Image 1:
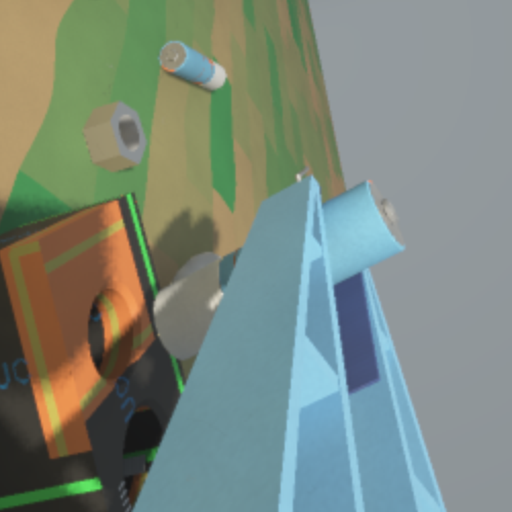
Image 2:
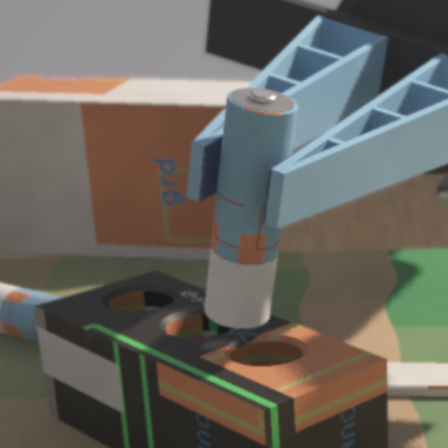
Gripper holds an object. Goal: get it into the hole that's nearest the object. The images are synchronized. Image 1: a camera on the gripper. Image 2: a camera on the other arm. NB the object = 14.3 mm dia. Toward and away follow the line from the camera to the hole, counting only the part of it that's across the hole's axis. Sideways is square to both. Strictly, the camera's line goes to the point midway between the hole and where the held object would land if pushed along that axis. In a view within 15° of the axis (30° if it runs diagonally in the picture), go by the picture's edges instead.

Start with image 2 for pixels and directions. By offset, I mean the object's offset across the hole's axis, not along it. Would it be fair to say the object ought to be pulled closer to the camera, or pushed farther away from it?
pushed
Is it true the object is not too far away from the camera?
Yes
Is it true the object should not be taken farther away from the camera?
No
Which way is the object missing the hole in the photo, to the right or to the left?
It's missing it to the left.
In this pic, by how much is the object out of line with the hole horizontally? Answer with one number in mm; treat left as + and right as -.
+6 mm
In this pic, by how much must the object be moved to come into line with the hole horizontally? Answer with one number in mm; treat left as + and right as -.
-6 mm
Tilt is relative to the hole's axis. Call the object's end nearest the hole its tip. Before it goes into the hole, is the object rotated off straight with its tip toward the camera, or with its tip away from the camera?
It's rotated with its tip away from the camera.
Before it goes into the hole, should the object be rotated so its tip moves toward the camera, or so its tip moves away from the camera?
It should be rotated so its tip moves toward the camera.
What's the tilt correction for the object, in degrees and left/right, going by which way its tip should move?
9.2° right
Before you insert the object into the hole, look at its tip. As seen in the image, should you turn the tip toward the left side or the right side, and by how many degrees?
The right side, 9.2 degrees
